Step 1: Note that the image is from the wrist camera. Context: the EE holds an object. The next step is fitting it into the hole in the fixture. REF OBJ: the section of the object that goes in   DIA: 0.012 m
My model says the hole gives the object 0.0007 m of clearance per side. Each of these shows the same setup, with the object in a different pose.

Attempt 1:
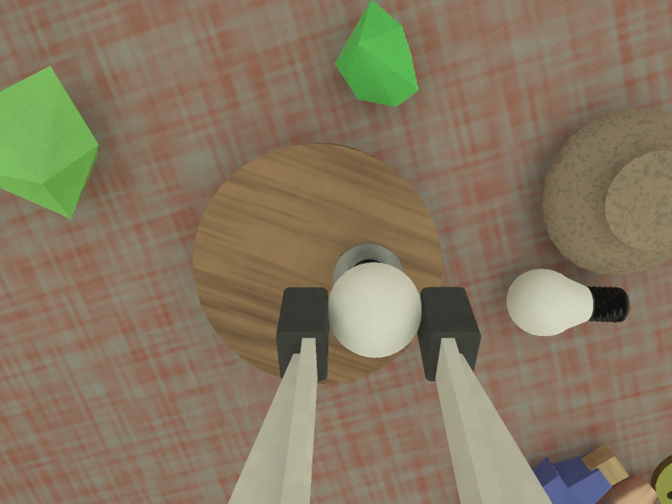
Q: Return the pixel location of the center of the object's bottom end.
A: (368, 277)

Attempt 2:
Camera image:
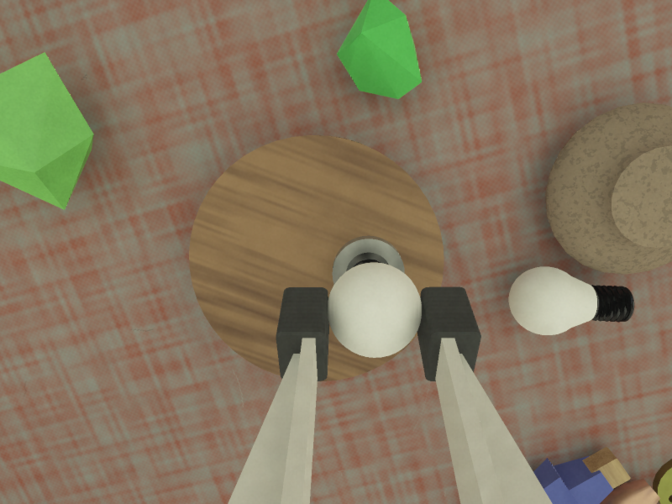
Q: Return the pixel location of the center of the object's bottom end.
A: (369, 277)

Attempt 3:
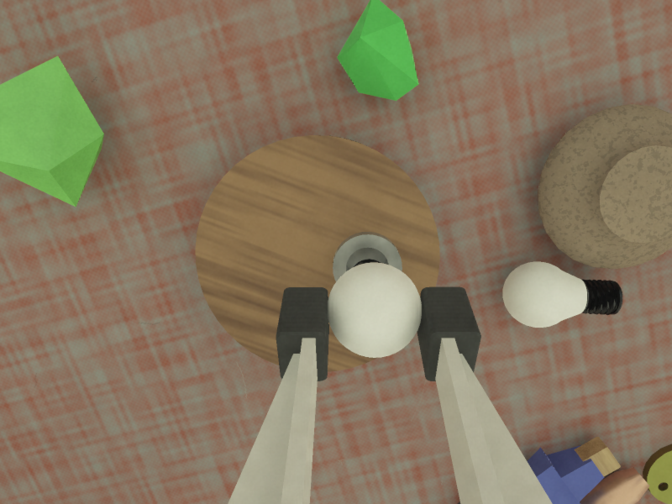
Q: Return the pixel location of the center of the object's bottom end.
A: (368, 277)

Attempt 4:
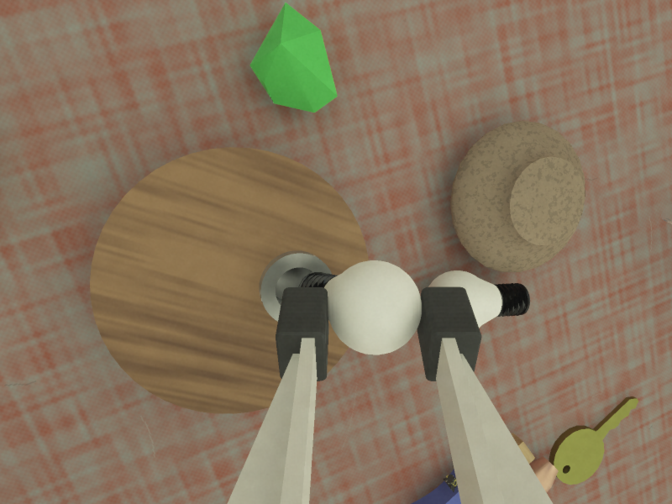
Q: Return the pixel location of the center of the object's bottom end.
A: (313, 292)

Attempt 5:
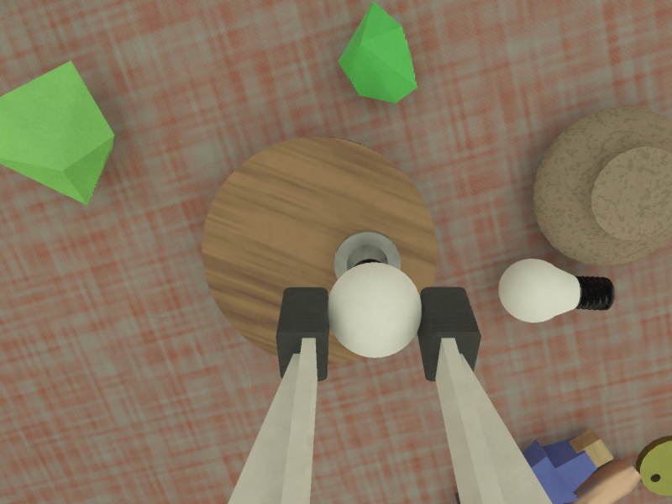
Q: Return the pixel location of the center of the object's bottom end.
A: (369, 277)

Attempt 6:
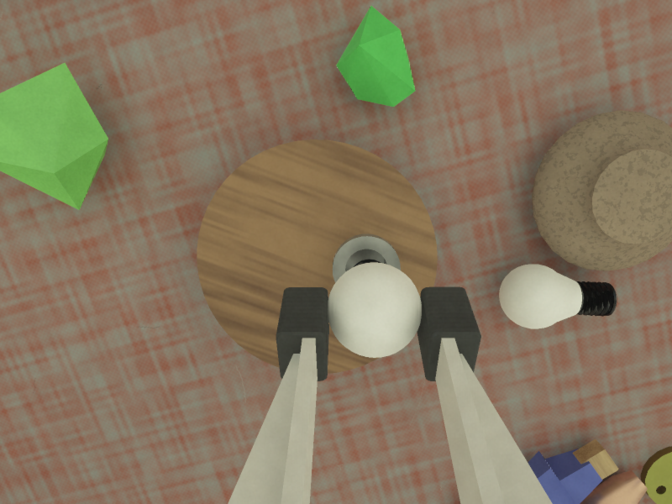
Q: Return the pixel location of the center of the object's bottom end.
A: (368, 277)

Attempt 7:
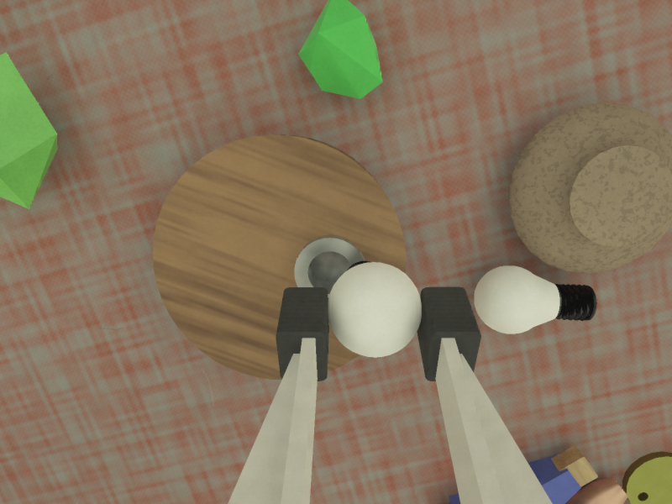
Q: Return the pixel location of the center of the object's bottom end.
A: (363, 279)

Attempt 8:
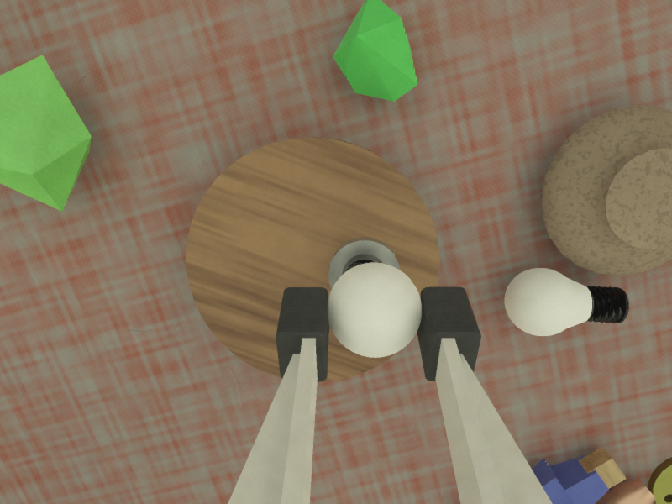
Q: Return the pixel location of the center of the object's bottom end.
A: (363, 277)
